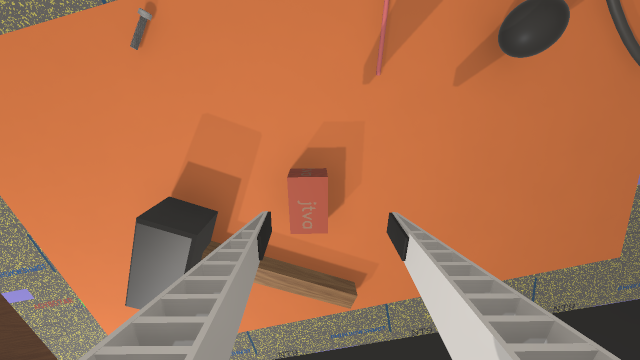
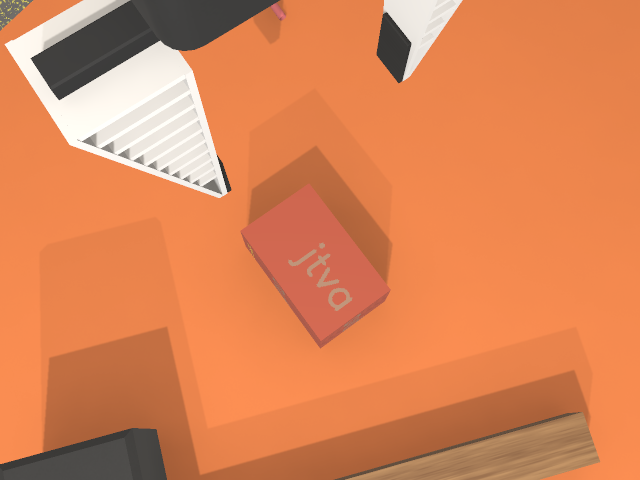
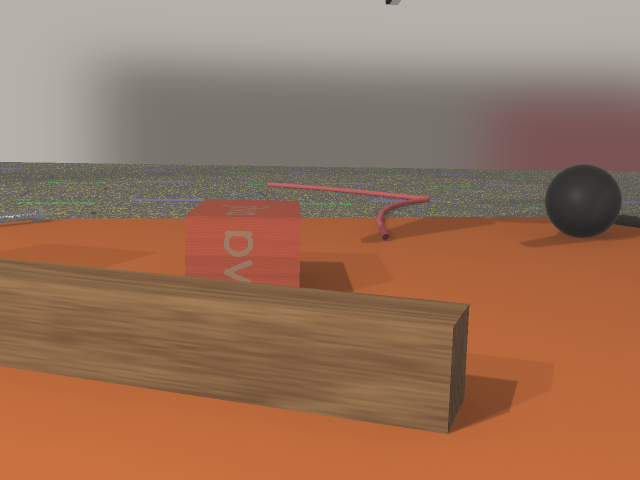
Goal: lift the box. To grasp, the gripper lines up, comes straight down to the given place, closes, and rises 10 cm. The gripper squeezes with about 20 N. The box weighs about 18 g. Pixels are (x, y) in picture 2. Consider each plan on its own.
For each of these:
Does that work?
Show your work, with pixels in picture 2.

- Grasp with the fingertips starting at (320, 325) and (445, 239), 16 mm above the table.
Way in: a finger hits the box at (328, 333).
Answer: No

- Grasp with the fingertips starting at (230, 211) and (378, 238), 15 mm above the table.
Way in: clear.
The fingers overlap it by 14 mm from their tips.
They meet a corner or a slope.
That's too steep for friction to hold.
Answer: No

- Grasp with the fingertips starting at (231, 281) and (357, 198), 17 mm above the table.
Way in: clear.
The fingers overlap it by 13 mm from their tips.
Width at the pads: 38 mm
Once gripped, the pads press on it head-on.
Weight: about 18 g
Center of mass: (314, 267), 16 mm horizontally from the middle of where it's gripped
The pads can hold that.
Answer: Yes

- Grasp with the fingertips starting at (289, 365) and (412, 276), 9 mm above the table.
Way in: clear.
The fingers overlap it by 21 mm from their tips.
Width at the pads: 38 mm
Once gripped, the pads press on it head-on.
Weight: about 18 g
Center of mass: (314, 267), 29 mm horizontally from the middle of where it's gripped
The pads can hold that.
Answer: Yes

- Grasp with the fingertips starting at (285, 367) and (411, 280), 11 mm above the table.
Way in: clear.
The fingers overlap it by 19 mm from their tips.
Width at the pads: 38 mm
Once gripped, the pads press on it head-on.
Weight: about 18 g
Center of mass: (314, 267), 29 mm horizontally from the middle of where it's gripped
The pads can hold that.
Answer: Yes
